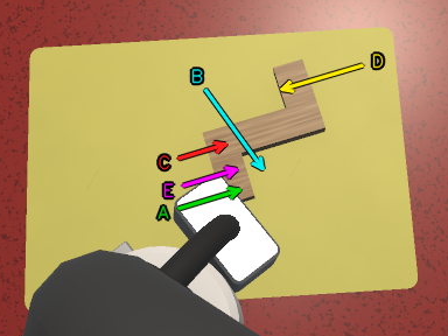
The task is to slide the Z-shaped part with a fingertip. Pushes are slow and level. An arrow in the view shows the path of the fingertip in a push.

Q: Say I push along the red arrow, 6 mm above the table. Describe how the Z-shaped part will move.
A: It slides along with almost no turn.
